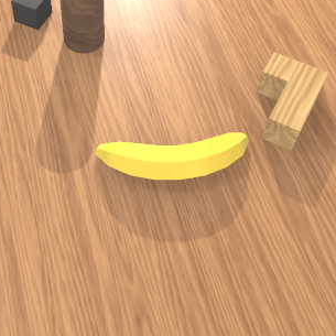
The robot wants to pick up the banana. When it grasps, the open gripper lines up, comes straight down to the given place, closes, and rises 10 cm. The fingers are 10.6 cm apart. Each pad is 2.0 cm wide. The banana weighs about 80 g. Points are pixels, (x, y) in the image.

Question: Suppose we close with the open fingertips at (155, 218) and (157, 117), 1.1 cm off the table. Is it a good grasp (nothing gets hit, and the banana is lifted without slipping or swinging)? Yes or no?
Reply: Yes
